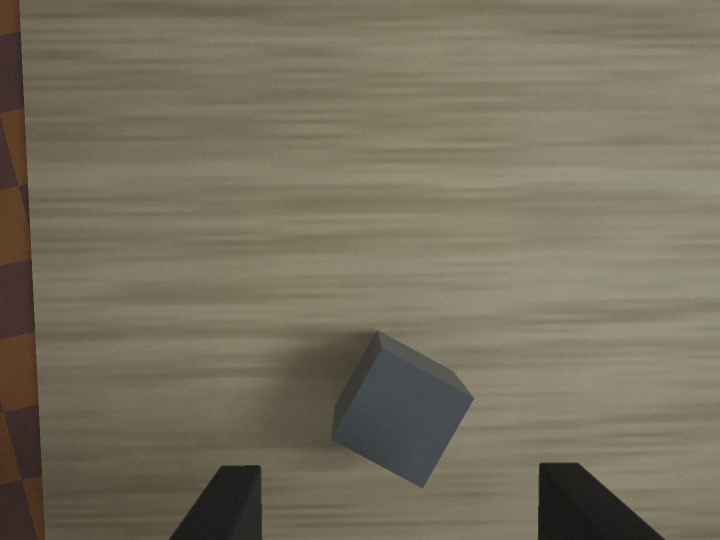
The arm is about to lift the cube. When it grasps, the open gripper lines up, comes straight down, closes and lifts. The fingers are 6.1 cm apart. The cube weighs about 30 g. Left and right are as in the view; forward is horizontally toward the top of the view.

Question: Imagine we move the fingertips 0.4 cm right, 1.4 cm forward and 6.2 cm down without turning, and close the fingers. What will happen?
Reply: It's held firmly, and lifts cleanly.

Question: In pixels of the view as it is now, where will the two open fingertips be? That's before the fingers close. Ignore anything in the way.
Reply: (305, 378) and (484, 377)

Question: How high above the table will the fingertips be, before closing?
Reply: 1.4 cm
